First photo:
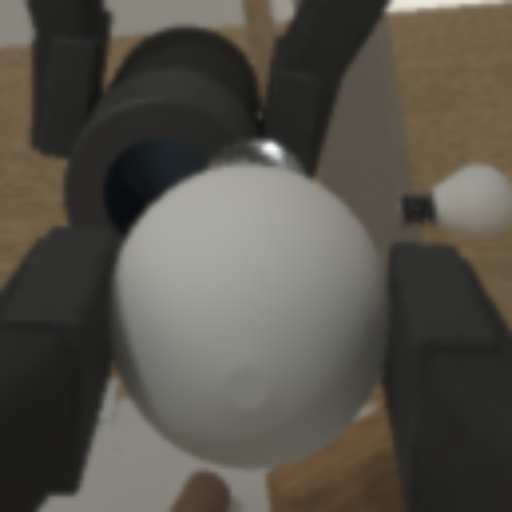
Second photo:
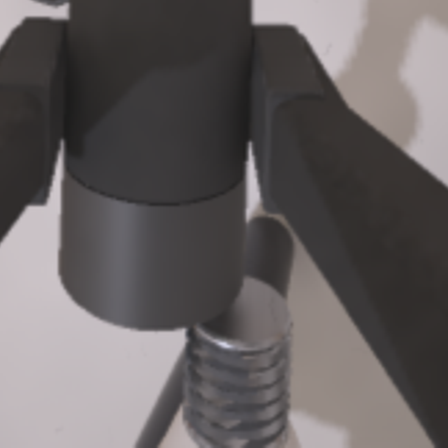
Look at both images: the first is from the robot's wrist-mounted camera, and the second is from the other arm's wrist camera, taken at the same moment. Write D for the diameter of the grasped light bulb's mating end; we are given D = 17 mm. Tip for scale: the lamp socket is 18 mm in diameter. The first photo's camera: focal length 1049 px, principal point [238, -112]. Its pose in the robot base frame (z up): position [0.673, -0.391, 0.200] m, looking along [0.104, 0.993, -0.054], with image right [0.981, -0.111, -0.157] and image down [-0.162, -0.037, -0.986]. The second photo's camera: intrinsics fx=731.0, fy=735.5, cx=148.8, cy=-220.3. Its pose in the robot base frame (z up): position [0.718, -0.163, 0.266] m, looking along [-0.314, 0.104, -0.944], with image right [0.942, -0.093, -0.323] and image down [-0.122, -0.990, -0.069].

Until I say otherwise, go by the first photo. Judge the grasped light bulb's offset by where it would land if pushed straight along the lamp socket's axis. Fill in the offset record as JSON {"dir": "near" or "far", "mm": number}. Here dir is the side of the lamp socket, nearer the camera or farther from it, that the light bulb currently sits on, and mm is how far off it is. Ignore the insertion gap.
{"dir": "near", "mm": 4.1}

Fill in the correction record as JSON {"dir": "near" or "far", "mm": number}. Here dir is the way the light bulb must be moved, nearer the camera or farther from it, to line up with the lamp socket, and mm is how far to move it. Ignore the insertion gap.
{"dir": "far", "mm": 4.1}
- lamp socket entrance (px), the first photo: [160, 194]
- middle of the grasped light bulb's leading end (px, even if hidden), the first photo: [254, 191]
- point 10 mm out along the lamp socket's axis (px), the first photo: [152, 220]
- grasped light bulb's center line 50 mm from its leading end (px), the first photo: [246, 370]
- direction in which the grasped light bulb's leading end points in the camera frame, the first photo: [0.03, -0.09, 1.00]
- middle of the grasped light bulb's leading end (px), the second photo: [239, 306]
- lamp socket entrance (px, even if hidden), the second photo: [151, 266]
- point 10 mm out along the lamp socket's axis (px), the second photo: [148, 328]
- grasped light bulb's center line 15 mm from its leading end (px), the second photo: [236, 403]
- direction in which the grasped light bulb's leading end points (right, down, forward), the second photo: [0.04, -1.00, 0.03]
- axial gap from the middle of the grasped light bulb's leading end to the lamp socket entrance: 3.0 mm
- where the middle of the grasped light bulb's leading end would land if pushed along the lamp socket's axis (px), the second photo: [239, 287]
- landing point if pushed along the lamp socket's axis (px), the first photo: [254, 184]
